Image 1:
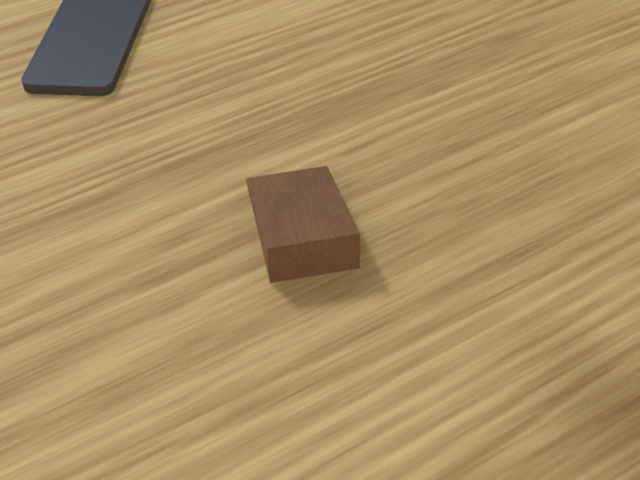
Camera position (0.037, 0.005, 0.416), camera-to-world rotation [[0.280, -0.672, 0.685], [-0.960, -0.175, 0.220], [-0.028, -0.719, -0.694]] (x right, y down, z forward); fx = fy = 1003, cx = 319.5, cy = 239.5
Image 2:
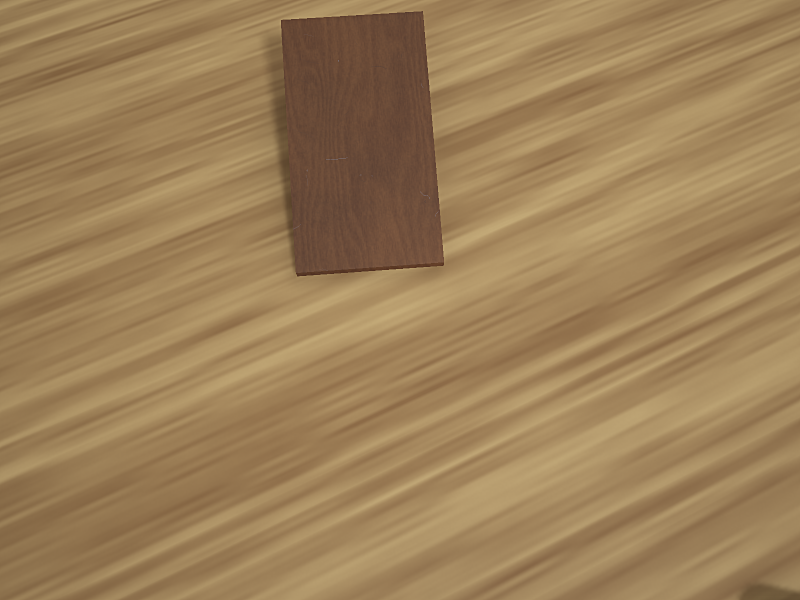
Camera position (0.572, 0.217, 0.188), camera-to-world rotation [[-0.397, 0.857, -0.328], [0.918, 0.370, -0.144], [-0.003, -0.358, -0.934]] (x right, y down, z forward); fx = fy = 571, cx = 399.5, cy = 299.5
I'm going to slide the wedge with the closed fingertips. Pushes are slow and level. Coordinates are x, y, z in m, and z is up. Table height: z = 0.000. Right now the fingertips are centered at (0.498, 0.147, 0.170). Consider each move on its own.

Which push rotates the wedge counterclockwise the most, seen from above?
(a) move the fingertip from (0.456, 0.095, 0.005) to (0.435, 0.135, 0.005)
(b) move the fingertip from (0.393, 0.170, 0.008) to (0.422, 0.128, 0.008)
(b)

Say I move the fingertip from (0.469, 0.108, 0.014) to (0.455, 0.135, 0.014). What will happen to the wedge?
It slides along with almost no turn.

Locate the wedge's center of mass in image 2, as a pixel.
(360, 121)
